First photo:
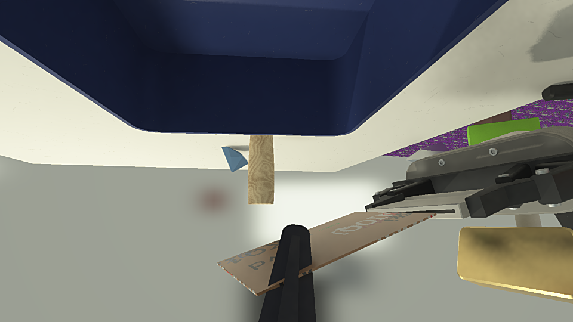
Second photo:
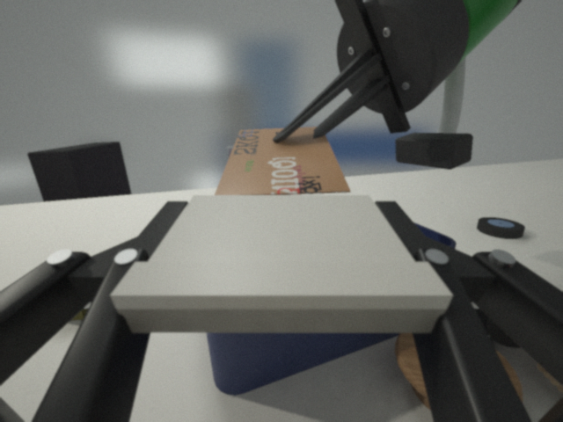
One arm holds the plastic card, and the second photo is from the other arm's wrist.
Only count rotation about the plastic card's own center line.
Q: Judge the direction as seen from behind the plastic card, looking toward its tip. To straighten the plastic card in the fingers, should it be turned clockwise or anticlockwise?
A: clockwise
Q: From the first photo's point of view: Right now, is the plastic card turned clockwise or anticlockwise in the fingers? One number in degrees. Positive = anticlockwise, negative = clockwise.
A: 30.1
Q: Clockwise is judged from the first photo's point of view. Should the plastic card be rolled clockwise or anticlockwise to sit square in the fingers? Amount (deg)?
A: clockwise, 30.1°
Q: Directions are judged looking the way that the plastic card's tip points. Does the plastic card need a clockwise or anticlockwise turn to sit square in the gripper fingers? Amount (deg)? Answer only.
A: clockwise, 30.1°
